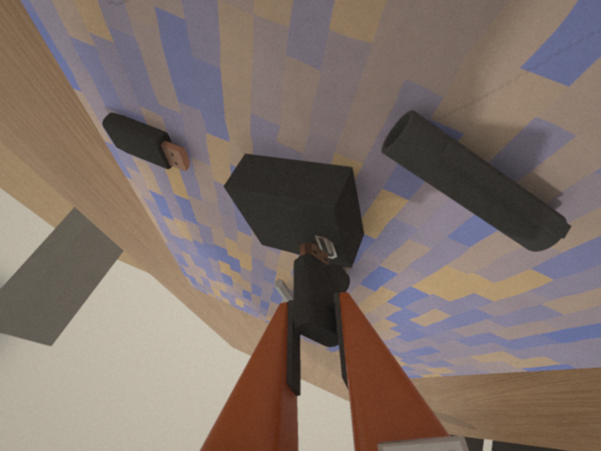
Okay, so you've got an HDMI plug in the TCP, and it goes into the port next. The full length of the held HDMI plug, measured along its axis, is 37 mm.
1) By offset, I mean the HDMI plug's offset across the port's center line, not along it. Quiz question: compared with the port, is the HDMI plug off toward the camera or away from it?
Away from it

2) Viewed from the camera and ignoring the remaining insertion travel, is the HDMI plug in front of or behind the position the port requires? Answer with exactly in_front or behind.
behind

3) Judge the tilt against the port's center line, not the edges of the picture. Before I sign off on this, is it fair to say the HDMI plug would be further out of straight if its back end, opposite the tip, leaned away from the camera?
No

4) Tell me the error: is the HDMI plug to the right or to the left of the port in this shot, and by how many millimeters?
To the left, 4 millimeters

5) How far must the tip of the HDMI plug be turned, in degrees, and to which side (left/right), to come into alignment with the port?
20 degrees, right

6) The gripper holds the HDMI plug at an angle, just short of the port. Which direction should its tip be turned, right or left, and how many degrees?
Right, 20 degrees

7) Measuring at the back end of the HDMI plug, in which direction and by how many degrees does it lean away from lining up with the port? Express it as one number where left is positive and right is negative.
-20°

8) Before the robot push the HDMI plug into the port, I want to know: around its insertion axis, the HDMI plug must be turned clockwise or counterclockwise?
Clockwise

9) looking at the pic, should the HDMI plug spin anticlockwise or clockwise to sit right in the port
clockwise

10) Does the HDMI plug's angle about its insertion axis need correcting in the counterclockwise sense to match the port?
No.
